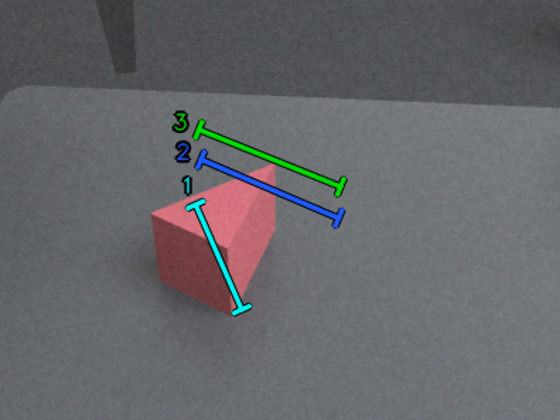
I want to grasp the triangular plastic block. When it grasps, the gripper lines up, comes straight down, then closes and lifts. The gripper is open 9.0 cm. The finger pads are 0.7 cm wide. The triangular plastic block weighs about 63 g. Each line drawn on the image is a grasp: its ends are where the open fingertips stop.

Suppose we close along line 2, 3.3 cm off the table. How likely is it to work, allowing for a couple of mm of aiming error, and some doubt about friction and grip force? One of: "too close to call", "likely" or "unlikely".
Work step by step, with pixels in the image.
Open fingertips: (201, 159) and (338, 218)
Way in: clear.
The fingers overlap it by 1.0 cm from their tips.
Width at the pads: 0.8 cm
Once gripped, the pads press on it about 20° from head-on.
Weight: about 63 g
Center of mass: (221, 241), 3.7 cm horizontally from the middle of where it's gripped
The pads can hold that.
Answer: likely
